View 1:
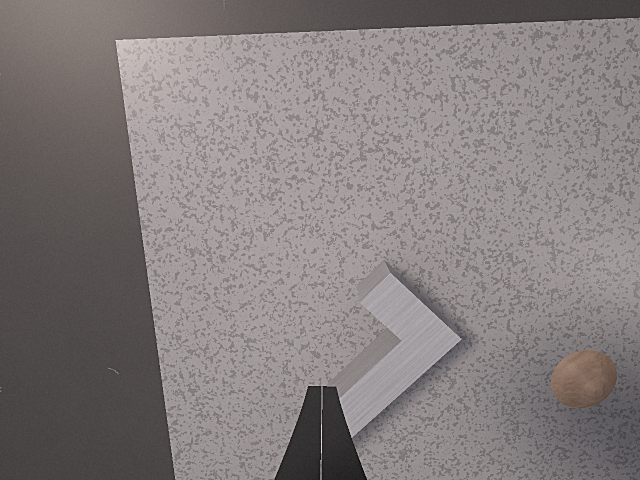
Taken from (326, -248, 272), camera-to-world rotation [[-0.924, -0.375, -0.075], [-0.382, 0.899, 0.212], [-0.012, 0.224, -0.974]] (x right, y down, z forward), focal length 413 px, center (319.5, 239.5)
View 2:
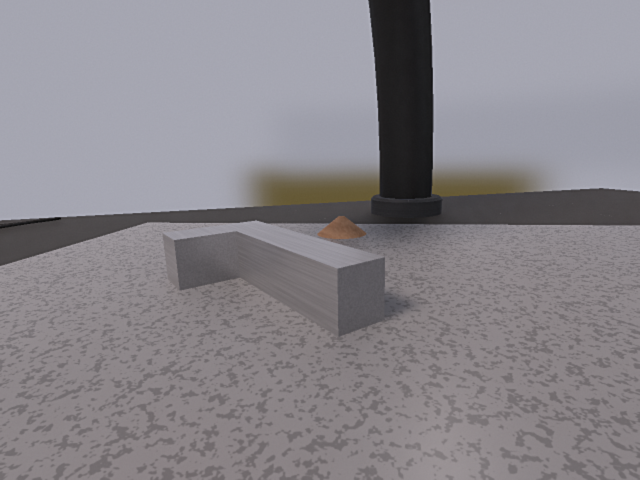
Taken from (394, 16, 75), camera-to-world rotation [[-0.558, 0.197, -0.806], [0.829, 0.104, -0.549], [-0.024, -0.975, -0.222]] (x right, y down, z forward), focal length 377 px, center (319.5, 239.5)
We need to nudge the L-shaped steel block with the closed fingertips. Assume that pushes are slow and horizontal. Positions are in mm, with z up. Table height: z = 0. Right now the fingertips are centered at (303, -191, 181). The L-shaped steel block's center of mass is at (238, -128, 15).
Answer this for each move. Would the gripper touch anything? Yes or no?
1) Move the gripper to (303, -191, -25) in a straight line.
Yes
